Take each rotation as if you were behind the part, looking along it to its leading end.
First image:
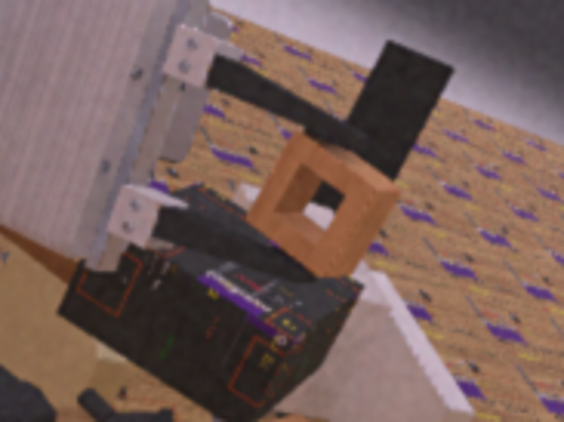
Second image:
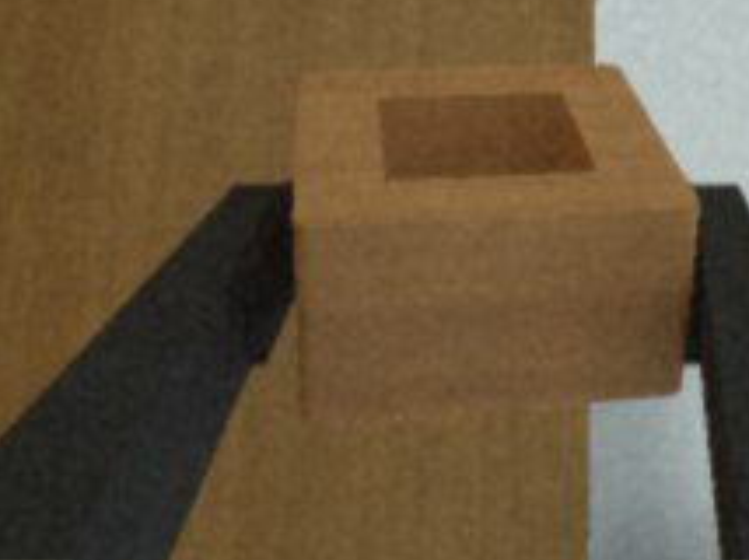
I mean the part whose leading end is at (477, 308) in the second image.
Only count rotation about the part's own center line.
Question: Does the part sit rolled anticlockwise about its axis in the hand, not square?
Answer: yes

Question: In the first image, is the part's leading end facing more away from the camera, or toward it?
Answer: toward

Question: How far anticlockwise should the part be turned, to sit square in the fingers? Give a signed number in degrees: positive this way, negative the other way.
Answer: -12
